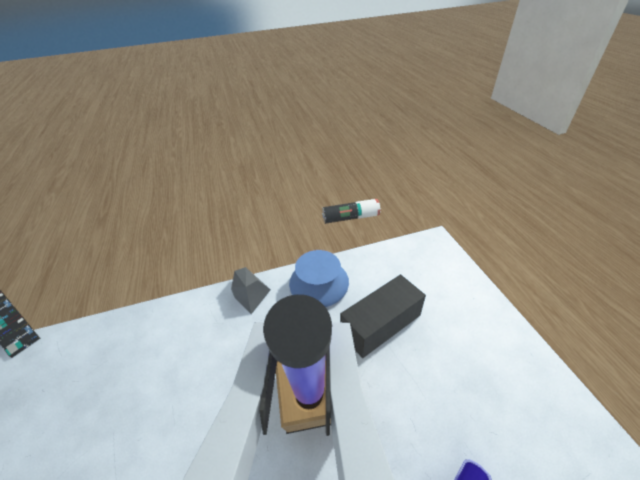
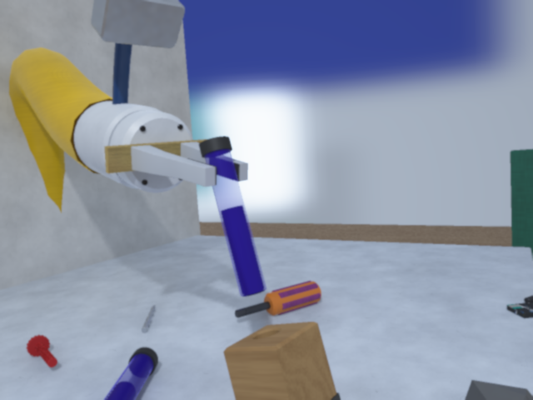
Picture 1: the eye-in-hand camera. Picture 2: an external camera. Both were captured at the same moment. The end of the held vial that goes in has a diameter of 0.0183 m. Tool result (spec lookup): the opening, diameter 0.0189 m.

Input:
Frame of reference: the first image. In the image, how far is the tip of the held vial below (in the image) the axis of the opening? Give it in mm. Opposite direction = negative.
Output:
+1

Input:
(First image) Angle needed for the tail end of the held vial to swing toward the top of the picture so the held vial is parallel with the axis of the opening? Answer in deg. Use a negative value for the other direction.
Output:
0

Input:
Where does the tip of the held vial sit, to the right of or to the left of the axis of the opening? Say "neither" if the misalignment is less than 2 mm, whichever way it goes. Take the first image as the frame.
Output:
neither
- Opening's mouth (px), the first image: (308, 393)
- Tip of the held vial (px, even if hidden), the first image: (308, 387)
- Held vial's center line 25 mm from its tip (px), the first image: (307, 378)
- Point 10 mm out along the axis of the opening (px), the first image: (308, 390)
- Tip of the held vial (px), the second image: (253, 293)
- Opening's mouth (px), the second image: (265, 333)
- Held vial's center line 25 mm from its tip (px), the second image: (244, 257)
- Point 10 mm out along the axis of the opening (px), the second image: (262, 318)
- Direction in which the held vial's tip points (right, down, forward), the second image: [0.26, 0.96, -0.07]
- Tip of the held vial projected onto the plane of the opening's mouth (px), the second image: (264, 333)
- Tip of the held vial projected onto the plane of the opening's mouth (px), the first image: (309, 394)
